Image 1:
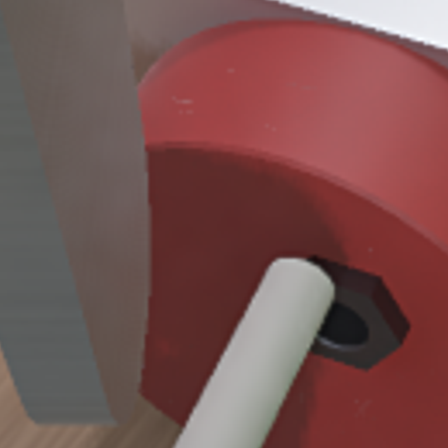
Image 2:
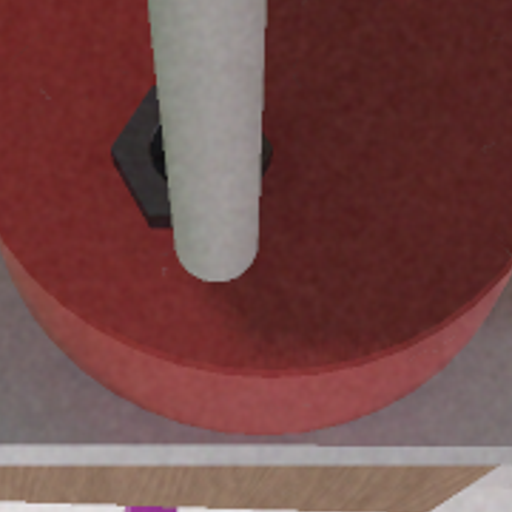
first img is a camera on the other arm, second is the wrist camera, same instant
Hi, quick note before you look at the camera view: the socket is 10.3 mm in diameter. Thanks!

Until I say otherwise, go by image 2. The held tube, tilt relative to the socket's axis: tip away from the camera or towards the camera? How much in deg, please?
Towards, 1°

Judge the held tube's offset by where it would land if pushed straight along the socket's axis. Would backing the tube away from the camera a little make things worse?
No

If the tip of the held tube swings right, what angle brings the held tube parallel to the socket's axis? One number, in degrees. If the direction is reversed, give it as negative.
-1
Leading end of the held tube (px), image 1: [301, 282]
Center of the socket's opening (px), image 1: [334, 324]
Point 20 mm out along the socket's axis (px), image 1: [279, 432]
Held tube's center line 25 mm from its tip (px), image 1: [228, 427]
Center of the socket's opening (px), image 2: [191, 147]
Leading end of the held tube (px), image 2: [216, 240]
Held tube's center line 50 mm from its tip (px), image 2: [207, 2]
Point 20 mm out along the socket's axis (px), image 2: [189, 68]
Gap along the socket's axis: 5.1 mm
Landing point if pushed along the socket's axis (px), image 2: [216, 256]
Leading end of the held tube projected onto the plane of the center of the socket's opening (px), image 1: [316, 255]
